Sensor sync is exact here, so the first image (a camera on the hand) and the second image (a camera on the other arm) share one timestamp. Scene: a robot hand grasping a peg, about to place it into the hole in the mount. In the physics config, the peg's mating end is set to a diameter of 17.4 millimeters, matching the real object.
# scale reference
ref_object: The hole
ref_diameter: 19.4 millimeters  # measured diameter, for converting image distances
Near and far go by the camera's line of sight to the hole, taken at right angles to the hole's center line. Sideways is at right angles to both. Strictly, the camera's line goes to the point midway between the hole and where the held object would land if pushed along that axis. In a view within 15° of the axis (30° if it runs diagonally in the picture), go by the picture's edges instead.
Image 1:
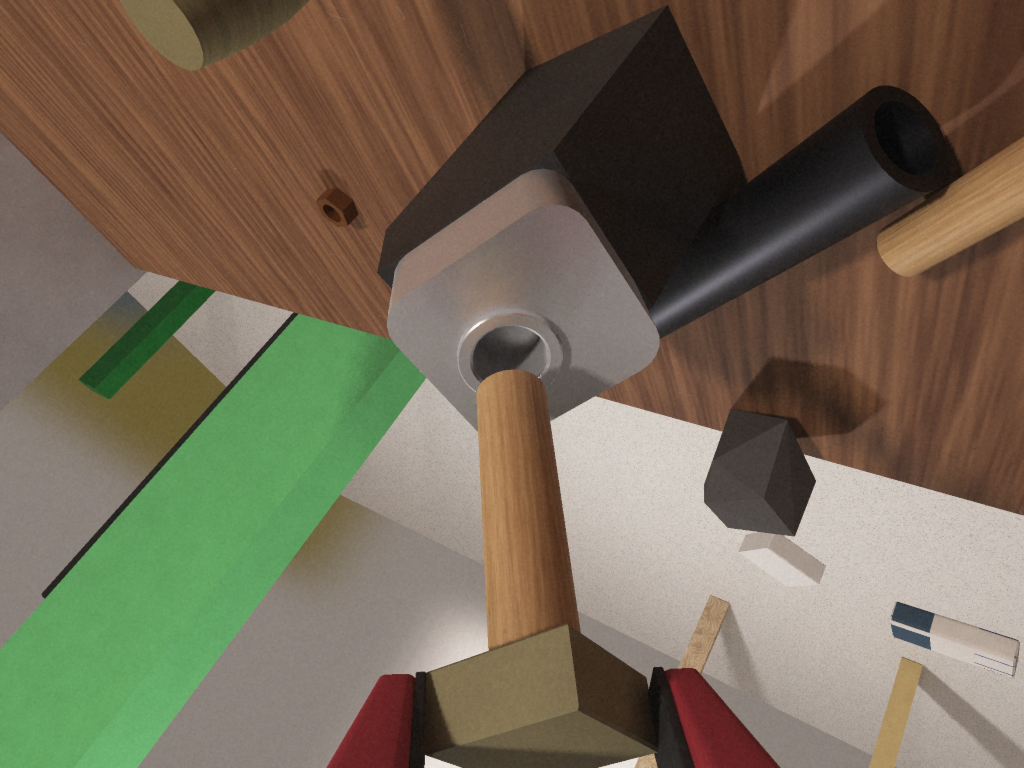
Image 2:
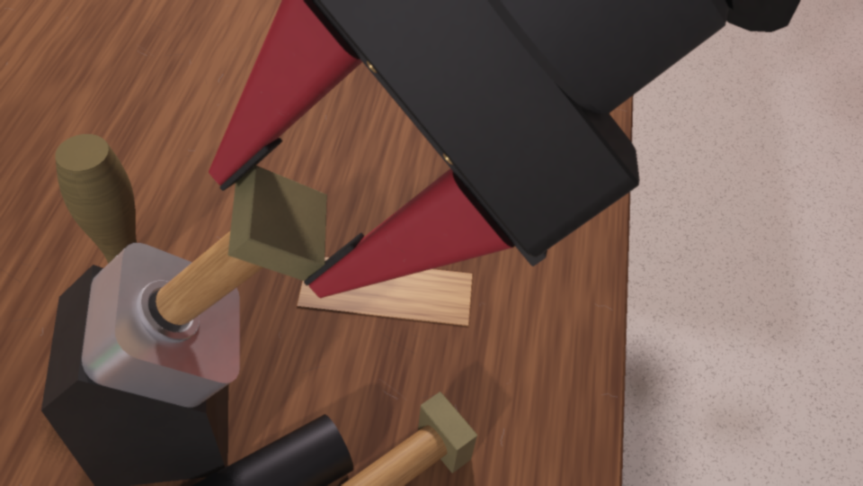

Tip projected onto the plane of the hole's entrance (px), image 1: (508, 373)
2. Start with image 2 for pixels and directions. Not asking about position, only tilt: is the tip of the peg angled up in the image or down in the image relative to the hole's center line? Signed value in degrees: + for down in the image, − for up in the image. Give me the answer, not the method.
-1
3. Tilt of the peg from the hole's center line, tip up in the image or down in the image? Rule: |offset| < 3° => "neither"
neither
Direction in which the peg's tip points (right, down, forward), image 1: [-0.07, -0.72, 0.70]
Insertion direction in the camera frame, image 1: [-0.07, -0.58, 0.81]
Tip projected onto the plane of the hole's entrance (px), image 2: (164, 314)
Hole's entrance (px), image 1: (510, 360)
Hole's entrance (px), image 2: (171, 309)
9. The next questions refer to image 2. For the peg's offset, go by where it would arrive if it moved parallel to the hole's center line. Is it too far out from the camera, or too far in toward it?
Too far in toward the camera, 4.3 mm.
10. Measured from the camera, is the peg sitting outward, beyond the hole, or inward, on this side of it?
Inward
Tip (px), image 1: (511, 394)
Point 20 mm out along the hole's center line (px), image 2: (199, 286)
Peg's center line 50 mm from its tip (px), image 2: (241, 253)
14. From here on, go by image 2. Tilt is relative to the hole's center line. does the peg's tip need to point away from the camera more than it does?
no
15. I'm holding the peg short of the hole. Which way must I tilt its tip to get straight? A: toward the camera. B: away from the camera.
A
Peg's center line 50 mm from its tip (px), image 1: (528, 576)
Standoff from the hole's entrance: 0.90 cm
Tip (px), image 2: (177, 304)
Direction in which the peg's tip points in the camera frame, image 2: [-0.66, 0.41, 0.63]
